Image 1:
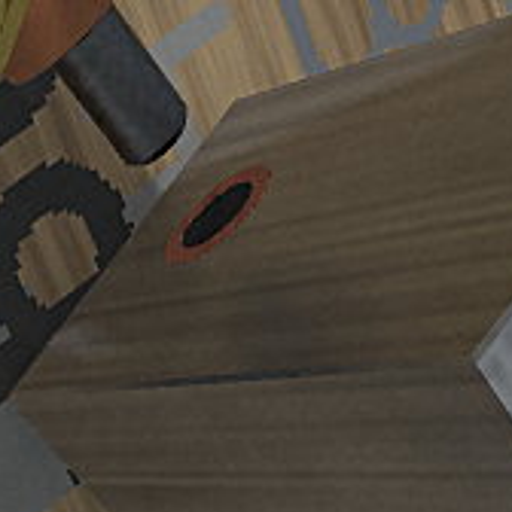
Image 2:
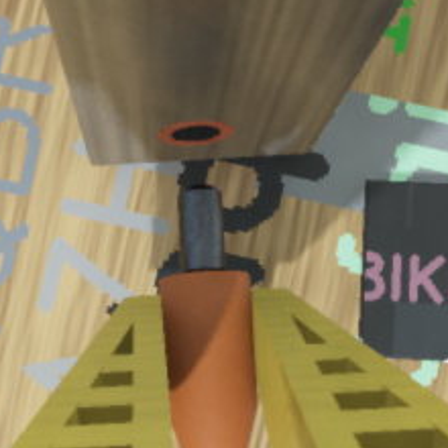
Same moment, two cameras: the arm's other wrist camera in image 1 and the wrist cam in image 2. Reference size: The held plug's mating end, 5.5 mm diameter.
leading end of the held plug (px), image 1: (162, 144)
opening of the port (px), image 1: (216, 215)
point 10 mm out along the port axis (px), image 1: (137, 108)
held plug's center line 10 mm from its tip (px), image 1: (79, 31)
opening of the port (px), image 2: (195, 133)
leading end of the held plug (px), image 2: (198, 188)
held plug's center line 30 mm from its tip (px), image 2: (213, 434)
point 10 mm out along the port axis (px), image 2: (200, 214)
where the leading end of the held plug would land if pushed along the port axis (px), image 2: (195, 133)
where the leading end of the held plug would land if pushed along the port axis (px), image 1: (215, 215)
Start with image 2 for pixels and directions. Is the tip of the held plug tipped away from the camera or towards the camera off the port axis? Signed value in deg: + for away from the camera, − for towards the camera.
0.0
